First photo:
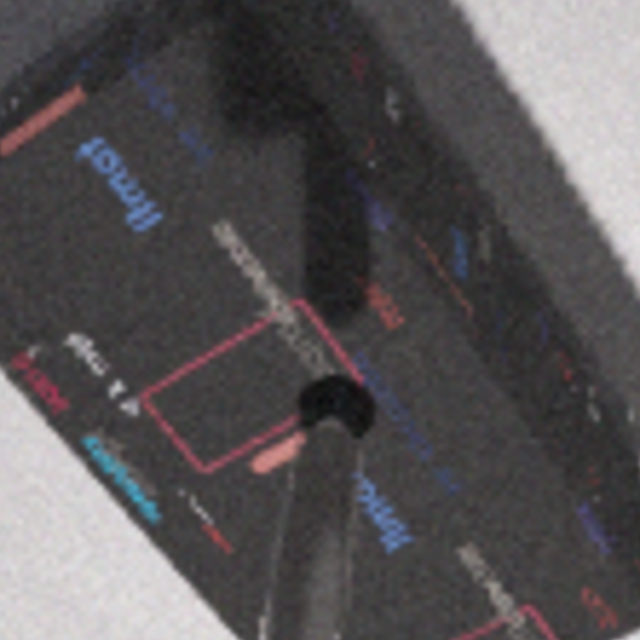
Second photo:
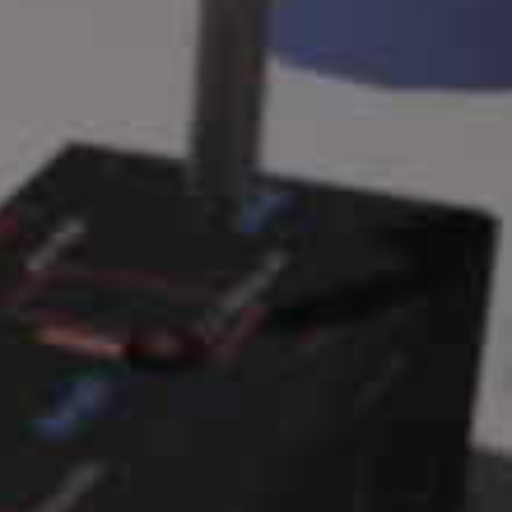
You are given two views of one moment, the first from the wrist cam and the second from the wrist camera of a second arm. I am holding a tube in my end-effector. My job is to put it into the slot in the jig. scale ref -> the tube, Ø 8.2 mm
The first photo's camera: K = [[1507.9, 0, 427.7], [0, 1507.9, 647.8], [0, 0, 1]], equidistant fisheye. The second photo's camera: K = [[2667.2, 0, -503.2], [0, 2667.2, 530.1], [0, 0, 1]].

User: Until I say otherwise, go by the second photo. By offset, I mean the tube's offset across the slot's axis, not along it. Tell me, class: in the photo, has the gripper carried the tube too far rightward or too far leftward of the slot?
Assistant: It has carried it too far rightward.
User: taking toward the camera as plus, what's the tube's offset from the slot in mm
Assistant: -2.7 mm
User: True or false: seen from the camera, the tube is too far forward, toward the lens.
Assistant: False
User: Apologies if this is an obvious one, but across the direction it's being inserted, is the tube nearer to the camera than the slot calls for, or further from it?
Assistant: further
